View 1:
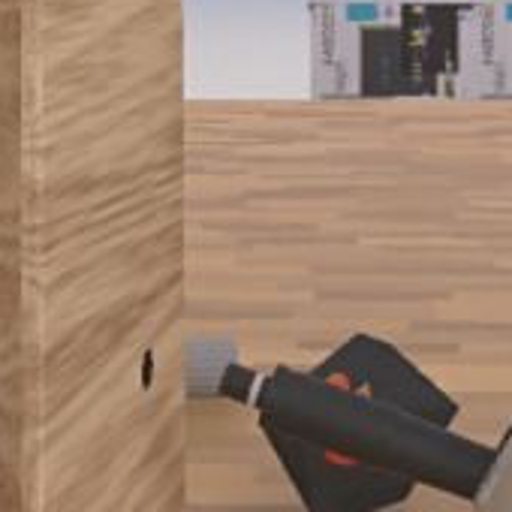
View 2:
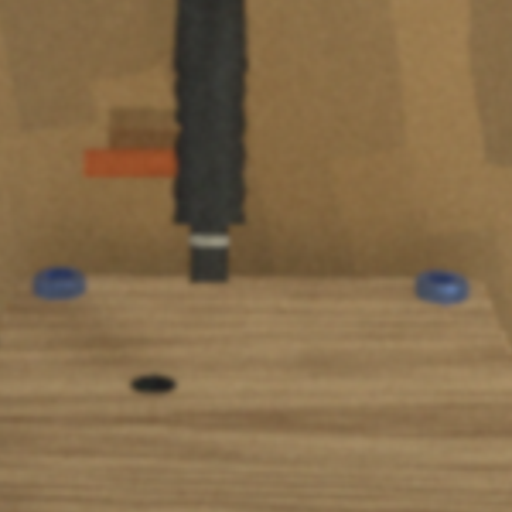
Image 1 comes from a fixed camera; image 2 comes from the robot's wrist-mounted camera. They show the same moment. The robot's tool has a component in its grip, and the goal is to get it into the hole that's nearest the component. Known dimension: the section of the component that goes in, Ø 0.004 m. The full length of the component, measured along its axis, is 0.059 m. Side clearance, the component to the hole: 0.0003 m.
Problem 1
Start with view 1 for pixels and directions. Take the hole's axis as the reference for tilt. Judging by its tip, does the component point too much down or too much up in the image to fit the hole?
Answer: up

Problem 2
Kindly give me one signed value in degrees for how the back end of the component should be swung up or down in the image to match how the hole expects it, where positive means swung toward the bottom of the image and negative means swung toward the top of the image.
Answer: -17°

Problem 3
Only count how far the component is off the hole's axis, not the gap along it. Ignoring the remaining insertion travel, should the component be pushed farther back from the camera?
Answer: Yes.

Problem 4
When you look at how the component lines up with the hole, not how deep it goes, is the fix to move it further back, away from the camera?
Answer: Yes
